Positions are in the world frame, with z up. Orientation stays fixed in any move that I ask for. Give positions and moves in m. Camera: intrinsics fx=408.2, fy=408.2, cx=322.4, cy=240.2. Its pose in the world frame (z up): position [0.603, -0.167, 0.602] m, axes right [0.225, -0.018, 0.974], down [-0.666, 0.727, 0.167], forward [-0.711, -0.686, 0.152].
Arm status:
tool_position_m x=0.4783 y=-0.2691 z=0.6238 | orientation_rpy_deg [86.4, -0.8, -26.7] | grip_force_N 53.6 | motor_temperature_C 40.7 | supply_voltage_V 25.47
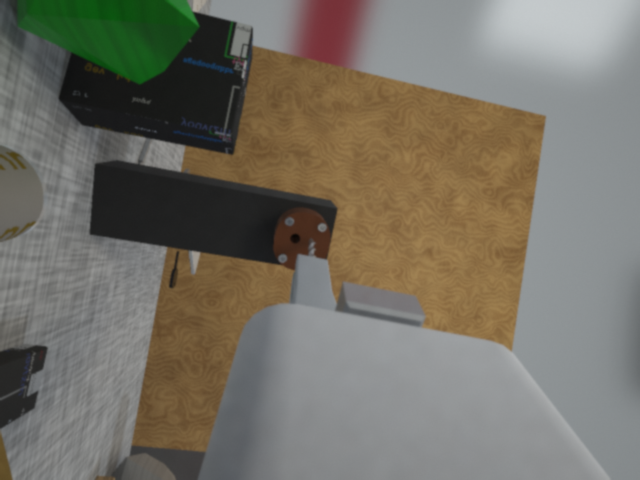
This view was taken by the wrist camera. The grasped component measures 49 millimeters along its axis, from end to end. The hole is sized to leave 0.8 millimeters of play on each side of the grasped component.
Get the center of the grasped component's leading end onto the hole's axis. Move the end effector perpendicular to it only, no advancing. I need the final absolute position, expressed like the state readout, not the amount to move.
x=0.4776 y=-0.2687 z=0.6159

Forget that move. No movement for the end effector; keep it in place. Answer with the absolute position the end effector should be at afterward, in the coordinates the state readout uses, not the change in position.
x=0.4783 y=-0.2691 z=0.6238
